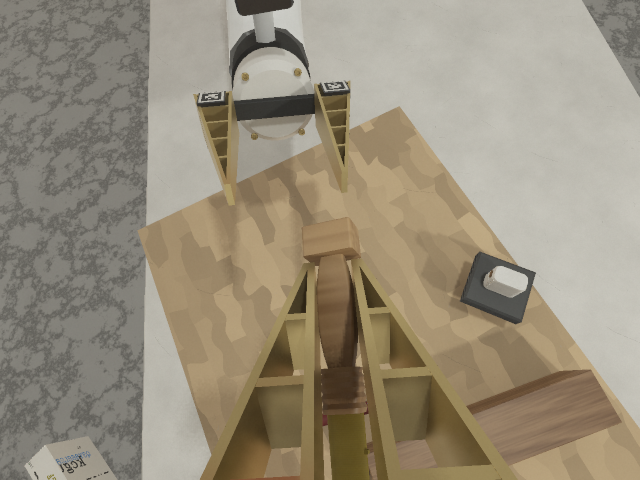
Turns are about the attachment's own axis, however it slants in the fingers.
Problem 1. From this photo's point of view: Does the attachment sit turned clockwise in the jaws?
No
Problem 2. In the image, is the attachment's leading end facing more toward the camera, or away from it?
Away
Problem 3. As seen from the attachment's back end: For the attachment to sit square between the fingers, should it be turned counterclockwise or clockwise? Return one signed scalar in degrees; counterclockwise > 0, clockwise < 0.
-17
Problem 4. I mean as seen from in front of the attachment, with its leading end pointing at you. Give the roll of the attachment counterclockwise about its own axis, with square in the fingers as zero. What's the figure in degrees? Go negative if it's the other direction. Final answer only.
-17
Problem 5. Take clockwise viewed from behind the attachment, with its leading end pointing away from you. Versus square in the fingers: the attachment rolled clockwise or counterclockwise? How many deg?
17° counterclockwise
